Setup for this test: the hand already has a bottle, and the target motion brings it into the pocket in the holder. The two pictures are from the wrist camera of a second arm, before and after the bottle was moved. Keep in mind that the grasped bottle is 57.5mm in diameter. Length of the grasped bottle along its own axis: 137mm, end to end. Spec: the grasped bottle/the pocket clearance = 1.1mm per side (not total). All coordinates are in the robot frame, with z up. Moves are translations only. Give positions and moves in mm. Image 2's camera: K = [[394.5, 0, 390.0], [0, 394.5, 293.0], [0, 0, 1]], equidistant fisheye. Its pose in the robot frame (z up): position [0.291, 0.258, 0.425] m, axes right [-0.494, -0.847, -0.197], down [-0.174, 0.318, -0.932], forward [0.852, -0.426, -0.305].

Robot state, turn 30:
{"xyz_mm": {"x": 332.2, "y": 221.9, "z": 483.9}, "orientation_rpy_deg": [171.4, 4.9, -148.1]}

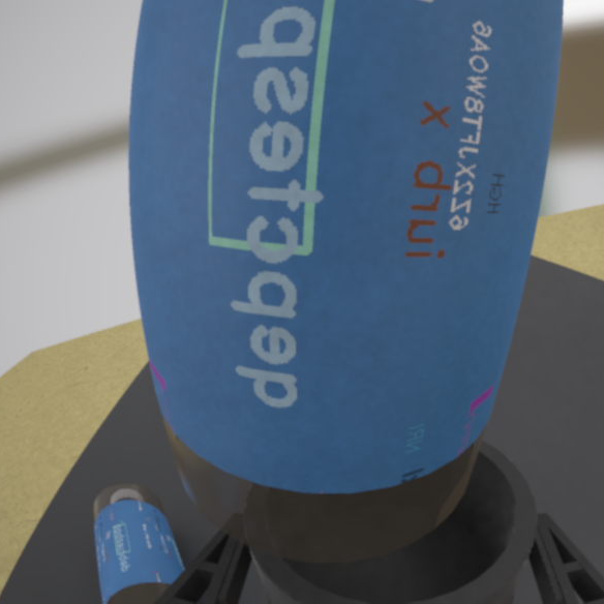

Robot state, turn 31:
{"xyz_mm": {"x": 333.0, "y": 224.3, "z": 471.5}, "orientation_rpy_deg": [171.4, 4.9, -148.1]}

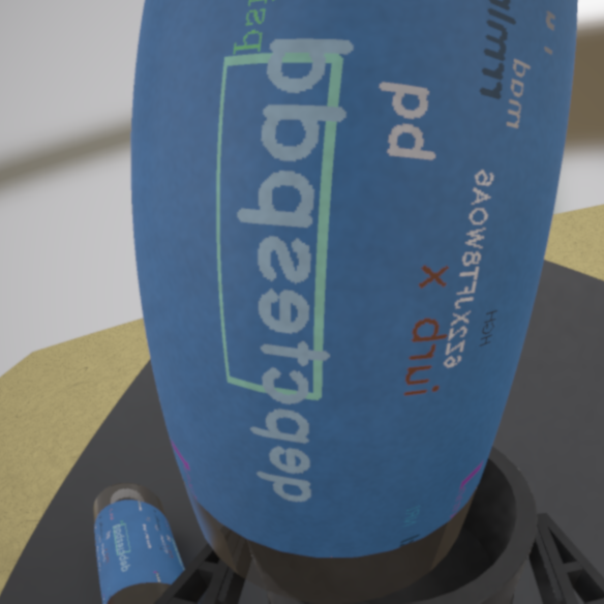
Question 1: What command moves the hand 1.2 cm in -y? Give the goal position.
{"x": 333.0, "y": 212.3, "z": 471.5}
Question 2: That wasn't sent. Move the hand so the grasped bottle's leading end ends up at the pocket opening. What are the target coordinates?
{"x": 332.3, "y": 212.1, "z": 460.1}
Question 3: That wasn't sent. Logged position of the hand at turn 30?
{"x": 332.2, "y": 221.9, "z": 483.9}
